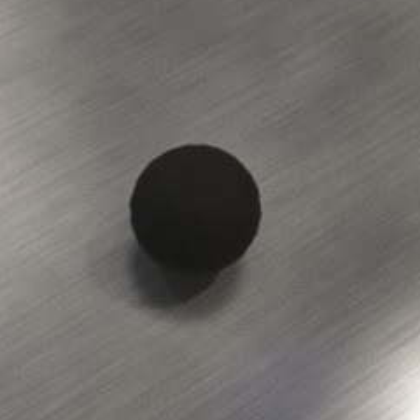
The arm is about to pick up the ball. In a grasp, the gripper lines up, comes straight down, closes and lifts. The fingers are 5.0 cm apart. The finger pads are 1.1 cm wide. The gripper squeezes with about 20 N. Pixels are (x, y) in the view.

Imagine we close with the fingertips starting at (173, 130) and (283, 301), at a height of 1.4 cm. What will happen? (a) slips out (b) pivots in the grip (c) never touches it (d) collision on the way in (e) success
e
